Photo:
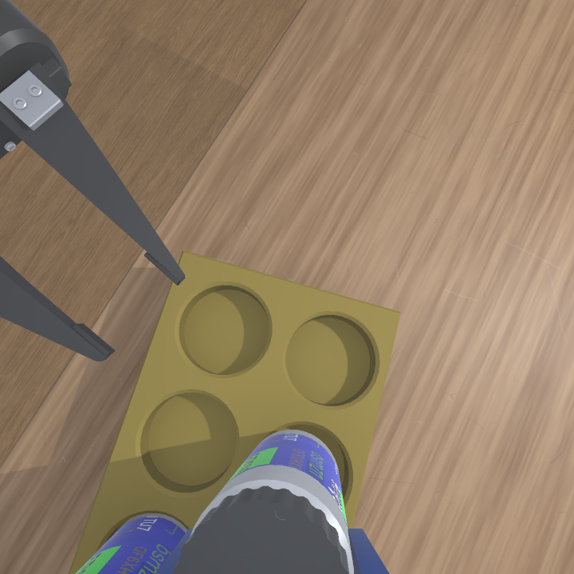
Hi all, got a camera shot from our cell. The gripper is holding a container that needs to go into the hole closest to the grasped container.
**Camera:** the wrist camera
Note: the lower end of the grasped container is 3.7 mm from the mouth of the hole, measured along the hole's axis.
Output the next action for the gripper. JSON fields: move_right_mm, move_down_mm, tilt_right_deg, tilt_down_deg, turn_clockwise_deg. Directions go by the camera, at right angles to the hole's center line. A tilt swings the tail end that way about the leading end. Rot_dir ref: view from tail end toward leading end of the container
{"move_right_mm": 5.3, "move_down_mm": -0.2, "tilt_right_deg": 7, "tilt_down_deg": 0, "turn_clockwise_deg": 0}
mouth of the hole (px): (301, 475)
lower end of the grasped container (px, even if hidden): (292, 477)
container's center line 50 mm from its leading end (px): (283, 512)
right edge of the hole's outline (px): (349, 475)
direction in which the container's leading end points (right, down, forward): [0.09, 0.18, 0.98]
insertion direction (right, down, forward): [-0.04, 0.19, 0.98]
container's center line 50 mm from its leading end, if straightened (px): (297, 511)
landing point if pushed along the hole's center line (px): (292, 475)
